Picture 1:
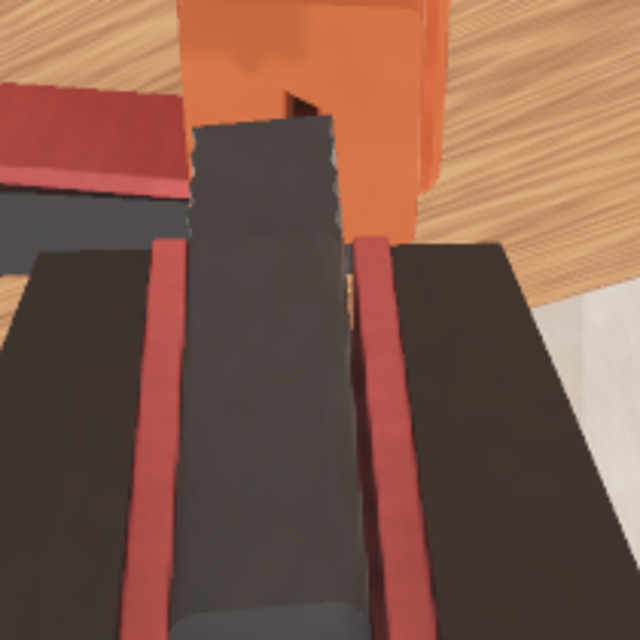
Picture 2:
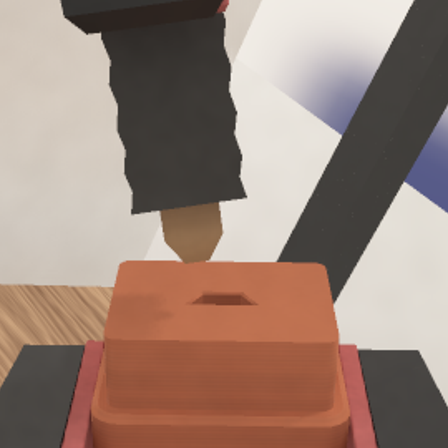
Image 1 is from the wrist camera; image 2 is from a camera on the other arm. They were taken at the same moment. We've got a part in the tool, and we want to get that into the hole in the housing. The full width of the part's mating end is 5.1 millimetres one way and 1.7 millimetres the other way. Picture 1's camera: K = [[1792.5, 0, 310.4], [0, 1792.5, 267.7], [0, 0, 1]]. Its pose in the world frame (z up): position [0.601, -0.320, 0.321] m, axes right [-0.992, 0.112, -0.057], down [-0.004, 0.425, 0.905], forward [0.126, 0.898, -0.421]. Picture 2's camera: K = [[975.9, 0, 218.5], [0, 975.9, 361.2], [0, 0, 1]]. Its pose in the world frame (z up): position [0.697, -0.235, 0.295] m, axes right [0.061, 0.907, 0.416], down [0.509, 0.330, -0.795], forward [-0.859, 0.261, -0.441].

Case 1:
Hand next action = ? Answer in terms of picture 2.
Tilt the part's rear end 8° right and 7° to the near side, pivoting on its tip. Twist it 5° clockwise, as seen from its rear end. Move the part 2 mm right and 2 mm to the far side. Then slide it straight in.
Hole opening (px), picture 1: (301, 129)
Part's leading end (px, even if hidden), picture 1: (268, 141)
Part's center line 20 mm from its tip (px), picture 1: (271, 311)
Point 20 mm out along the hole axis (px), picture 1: (269, 326)
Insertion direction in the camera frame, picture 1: [0.09, -0.65, 0.75]
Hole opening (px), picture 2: (222, 298)
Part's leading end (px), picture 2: (197, 260)
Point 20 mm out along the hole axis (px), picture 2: (225, 78)
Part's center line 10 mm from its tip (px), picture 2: (180, 147)
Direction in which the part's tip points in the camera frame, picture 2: [0.13, 0.91, 0.39]
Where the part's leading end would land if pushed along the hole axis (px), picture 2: (197, 306)
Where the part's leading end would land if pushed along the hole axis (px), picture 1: (275, 101)

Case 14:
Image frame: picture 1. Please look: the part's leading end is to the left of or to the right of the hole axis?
Left
